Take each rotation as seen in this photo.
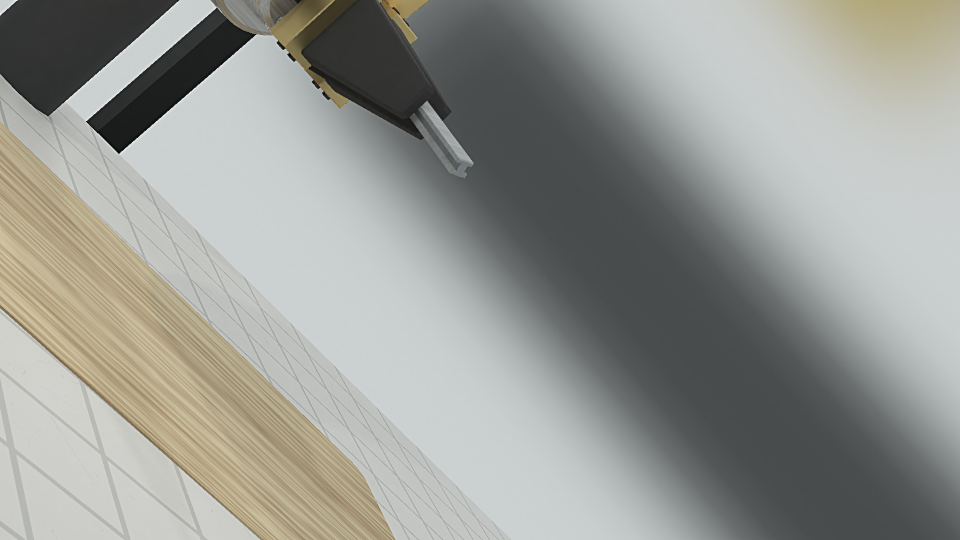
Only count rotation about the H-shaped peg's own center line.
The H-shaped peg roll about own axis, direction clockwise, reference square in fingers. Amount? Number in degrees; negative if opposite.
-25
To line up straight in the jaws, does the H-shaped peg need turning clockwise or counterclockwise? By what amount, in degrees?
Clockwise, 25 degrees
